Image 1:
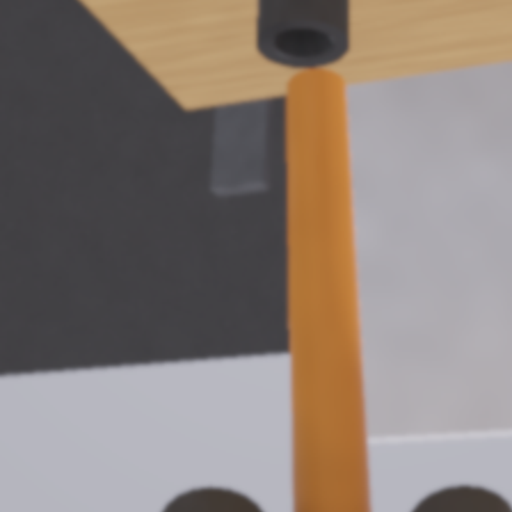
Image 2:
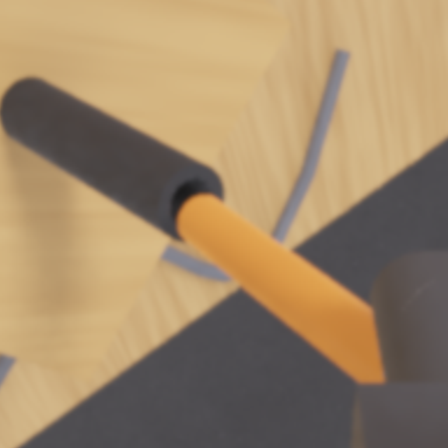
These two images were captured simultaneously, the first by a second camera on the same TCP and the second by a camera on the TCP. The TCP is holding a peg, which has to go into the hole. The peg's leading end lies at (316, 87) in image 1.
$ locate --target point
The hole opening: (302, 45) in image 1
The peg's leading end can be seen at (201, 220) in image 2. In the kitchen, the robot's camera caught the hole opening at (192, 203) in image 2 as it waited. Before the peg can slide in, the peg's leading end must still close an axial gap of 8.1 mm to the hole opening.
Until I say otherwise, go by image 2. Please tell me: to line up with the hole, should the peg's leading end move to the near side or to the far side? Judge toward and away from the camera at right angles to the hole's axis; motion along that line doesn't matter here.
Far side

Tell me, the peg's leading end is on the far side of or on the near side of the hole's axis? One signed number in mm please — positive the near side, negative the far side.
4.5

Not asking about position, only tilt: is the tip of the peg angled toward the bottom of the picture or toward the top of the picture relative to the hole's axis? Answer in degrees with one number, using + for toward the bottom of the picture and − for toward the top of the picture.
-4

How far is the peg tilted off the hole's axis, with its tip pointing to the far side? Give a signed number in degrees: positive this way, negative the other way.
9

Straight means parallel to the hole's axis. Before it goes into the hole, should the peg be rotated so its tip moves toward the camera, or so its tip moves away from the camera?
It should be rotated so its tip moves toward the camera.
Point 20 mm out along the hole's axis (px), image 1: (300, 198)
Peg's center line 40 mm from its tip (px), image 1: (329, 443)
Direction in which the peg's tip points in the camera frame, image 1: [-0.05, -0.79, 0.62]
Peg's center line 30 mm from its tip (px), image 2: (325, 314)
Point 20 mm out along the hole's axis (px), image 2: (284, 256)
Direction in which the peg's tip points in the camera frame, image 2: [-0.53, -0.44, 0.72]
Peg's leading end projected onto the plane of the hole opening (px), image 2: (166, 199)
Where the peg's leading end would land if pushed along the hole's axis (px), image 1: (316, 26)

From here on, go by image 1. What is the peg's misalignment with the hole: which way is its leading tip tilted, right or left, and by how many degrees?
Left, 2 degrees

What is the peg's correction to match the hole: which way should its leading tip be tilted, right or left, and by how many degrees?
Right, 2 degrees
